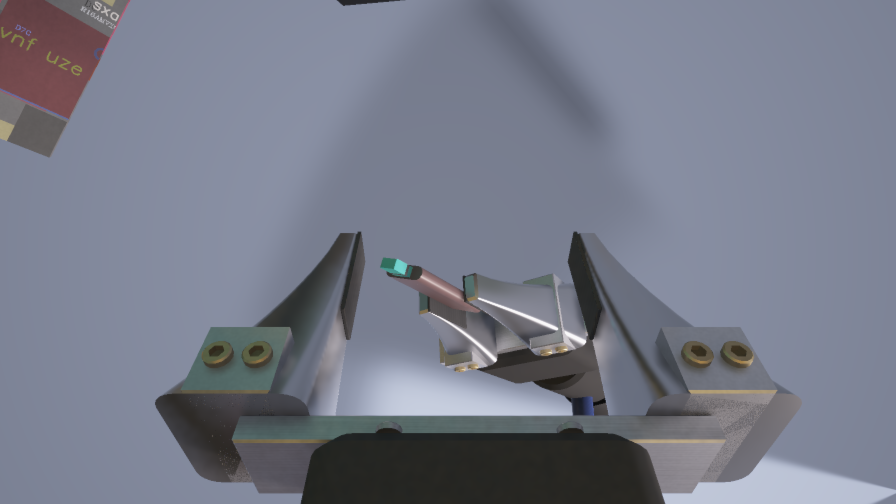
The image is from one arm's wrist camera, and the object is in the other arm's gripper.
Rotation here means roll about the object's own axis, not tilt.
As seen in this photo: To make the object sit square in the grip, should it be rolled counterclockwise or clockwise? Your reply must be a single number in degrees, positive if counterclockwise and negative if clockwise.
+22
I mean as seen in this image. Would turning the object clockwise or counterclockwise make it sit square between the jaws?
counterclockwise
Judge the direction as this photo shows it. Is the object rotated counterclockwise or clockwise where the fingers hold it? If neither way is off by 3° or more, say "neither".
clockwise
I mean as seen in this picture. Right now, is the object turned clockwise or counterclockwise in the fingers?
clockwise
